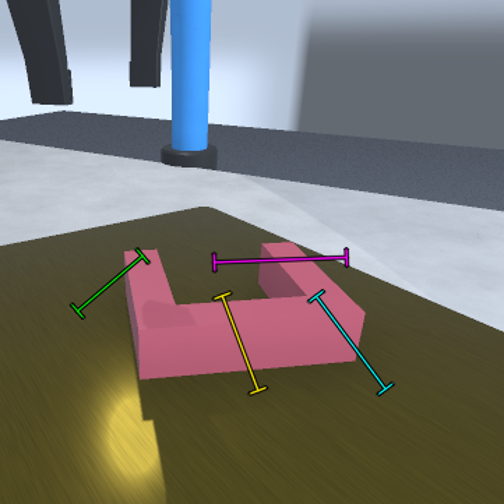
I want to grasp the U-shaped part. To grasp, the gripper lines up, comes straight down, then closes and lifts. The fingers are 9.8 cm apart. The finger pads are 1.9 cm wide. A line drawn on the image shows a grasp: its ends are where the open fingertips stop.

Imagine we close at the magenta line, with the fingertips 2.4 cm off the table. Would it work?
Yes
